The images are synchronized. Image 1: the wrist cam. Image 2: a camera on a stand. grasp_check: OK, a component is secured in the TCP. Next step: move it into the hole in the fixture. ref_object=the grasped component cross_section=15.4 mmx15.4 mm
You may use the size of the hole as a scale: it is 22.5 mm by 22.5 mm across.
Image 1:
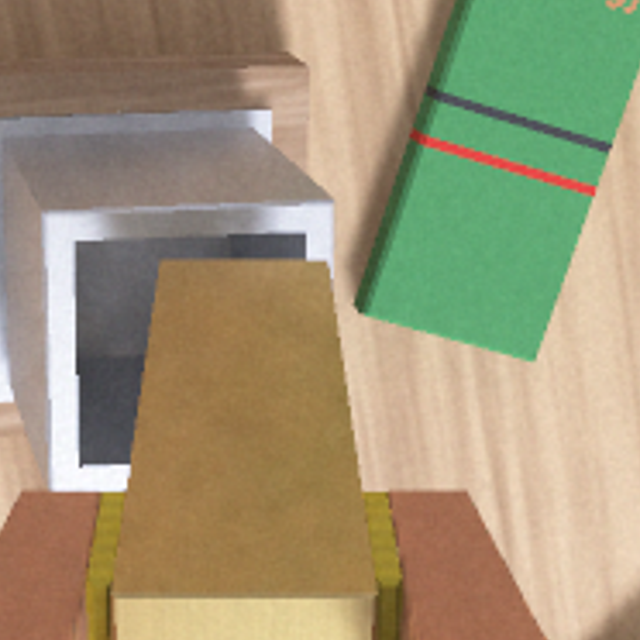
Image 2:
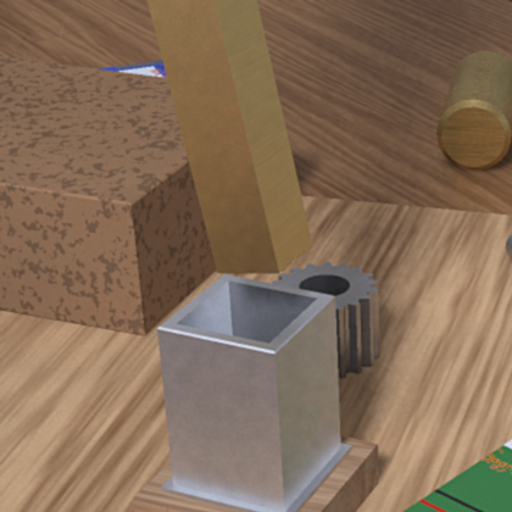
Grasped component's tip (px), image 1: (244, 340)
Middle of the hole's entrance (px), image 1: (191, 350)
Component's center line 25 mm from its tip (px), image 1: (244, 419)
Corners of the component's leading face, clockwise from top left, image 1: (160, 259), (328, 259), (326, 419), (162, 419)
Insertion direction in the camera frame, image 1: [-0.19, -0.30, 0.94]
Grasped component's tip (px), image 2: (265, 259)
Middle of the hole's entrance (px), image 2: (248, 310)
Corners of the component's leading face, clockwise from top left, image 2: (217, 274), (252, 246), (312, 245), (279, 274)
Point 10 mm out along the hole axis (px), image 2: (245, 269)
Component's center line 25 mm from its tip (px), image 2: (239, 150)
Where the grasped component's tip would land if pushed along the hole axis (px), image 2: (268, 305)
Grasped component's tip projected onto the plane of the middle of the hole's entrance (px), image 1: (222, 310)
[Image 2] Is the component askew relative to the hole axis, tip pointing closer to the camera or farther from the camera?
Closer
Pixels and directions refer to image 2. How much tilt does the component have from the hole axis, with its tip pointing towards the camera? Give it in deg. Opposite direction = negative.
+6
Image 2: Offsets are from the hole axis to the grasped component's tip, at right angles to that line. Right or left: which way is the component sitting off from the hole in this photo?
right
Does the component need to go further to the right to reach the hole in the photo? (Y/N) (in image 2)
N
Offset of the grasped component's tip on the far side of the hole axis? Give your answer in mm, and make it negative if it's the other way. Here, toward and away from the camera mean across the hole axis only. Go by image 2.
+2
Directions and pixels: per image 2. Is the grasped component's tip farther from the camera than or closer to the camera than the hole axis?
Farther
